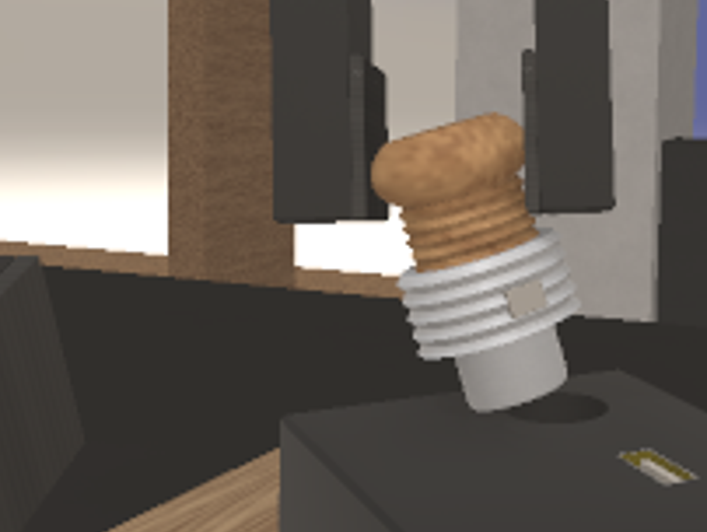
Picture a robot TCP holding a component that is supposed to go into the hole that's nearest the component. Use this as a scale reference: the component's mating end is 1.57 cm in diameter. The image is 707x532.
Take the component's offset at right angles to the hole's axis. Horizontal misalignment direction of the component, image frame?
left
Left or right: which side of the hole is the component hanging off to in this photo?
left
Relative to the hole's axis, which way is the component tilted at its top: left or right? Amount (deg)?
17 degrees left
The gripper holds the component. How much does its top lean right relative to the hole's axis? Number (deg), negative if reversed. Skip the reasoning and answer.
-17
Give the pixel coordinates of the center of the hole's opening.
x=556, y=407
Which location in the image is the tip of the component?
x=519, y=391
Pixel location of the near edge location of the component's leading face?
x=518, y=404
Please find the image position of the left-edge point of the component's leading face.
x=472, y=405
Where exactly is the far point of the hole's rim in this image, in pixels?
x=556, y=392
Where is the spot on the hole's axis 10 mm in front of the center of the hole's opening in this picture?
x=558, y=343
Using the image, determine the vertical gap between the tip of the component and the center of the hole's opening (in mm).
2.4
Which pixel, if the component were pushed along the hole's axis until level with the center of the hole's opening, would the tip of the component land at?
x=519, y=406
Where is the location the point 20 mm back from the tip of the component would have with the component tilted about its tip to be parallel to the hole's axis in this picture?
x=522, y=263
